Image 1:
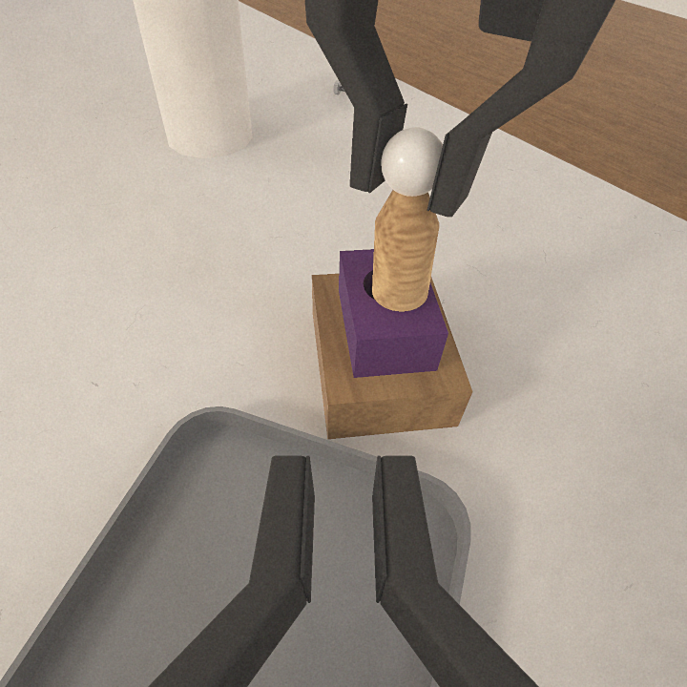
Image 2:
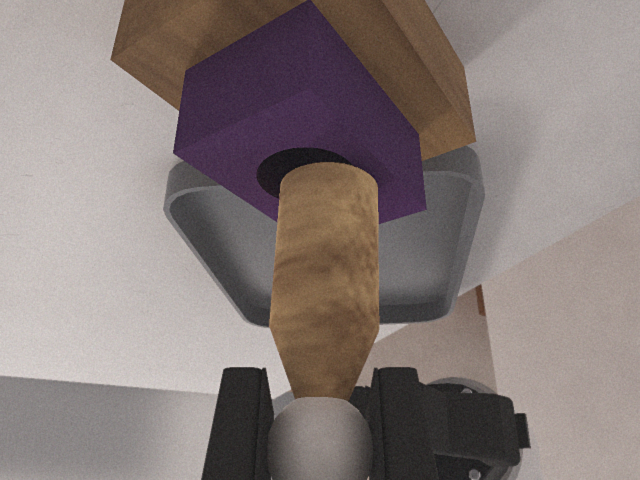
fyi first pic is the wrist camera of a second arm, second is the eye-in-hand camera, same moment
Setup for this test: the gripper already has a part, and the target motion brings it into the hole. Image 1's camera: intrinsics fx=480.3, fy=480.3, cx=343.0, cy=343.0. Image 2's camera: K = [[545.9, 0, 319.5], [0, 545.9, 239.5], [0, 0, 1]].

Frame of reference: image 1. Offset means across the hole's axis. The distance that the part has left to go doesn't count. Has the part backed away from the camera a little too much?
No
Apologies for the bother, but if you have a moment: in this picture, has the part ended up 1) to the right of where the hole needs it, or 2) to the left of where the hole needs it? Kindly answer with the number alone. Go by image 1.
1
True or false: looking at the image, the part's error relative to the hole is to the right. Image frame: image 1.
True
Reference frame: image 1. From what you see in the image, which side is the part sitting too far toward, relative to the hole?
The right
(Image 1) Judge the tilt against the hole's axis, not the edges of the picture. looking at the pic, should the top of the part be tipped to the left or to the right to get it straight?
right
